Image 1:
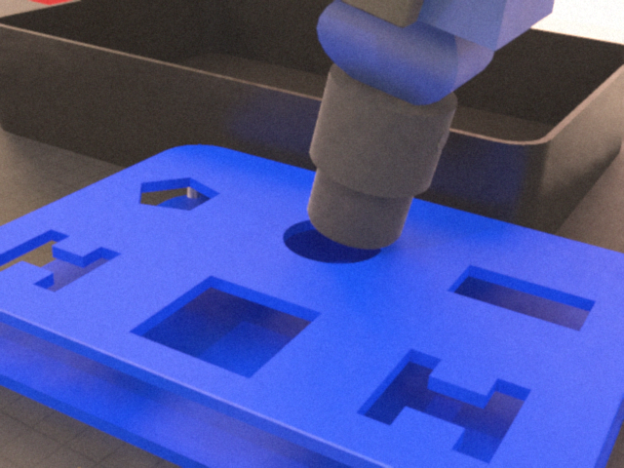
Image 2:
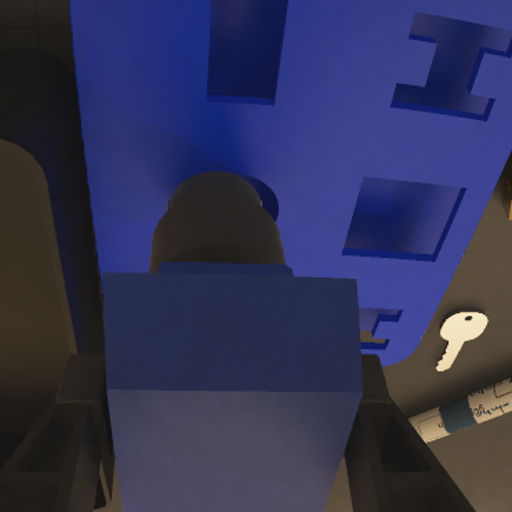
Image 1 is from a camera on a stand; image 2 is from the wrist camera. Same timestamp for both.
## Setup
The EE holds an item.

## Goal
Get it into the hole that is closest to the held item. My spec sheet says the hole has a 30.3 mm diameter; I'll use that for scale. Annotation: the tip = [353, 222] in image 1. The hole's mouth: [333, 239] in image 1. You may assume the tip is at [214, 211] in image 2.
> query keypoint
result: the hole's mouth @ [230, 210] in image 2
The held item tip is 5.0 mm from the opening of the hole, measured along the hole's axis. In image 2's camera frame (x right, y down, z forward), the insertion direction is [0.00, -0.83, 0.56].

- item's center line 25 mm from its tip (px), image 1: [375, 149]
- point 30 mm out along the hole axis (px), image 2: [231, 281]
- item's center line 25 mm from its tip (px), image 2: [217, 258]
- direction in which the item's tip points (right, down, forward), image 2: [-0.03, -0.70, 0.71]
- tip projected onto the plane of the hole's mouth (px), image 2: [215, 200]
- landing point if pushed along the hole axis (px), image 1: [352, 237]

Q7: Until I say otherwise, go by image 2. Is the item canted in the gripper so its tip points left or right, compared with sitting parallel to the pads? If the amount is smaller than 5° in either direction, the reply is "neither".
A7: neither

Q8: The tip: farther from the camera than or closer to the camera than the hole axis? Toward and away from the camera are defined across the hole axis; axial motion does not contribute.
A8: closer

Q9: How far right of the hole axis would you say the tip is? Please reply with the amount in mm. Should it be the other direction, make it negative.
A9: -5

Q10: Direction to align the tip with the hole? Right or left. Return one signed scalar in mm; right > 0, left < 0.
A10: 5

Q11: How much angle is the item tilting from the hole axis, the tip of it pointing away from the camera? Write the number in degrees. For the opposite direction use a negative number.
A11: 11.2

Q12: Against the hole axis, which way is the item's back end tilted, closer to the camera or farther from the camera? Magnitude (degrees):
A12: 11.2° closer

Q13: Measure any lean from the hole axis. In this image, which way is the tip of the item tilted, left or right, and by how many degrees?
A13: Left, 1.9 degrees

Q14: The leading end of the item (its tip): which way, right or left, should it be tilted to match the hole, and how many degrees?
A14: Right, 1.9°

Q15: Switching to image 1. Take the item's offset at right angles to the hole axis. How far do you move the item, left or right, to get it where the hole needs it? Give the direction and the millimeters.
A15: 6 mm left

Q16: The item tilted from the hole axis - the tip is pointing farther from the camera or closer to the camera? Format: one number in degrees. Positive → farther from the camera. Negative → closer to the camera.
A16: 6.0
